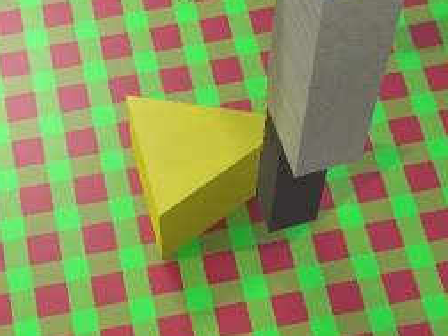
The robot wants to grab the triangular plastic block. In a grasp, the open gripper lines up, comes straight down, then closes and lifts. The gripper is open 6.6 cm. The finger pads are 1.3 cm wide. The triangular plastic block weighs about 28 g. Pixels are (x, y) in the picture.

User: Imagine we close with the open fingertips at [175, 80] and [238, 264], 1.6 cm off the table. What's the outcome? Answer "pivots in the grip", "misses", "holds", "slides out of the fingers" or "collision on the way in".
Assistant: holds
